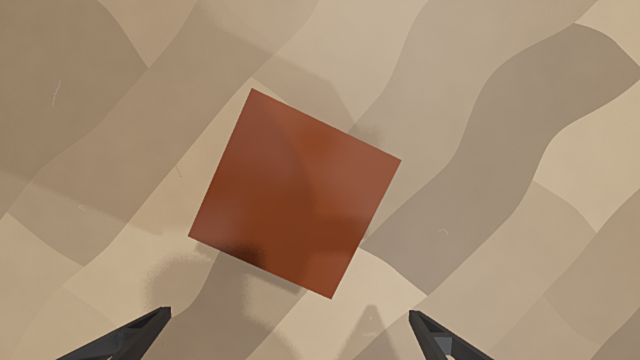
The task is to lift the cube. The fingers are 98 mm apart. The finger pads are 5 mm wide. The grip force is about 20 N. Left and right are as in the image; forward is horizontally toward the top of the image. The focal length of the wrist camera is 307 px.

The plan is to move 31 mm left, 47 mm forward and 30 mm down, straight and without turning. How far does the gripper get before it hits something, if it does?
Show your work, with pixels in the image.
Path of the gripper's tip: (290, 313) to (230, 190)
Height above the table: 43 mm to 12 mm
After 46 mm, a finger hits the cube at (362, 236).
Answer: About 46 mm

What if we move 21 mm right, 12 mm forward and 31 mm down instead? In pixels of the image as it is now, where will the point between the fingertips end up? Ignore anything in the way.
(336, 258)

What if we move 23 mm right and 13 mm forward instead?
(345, 284)
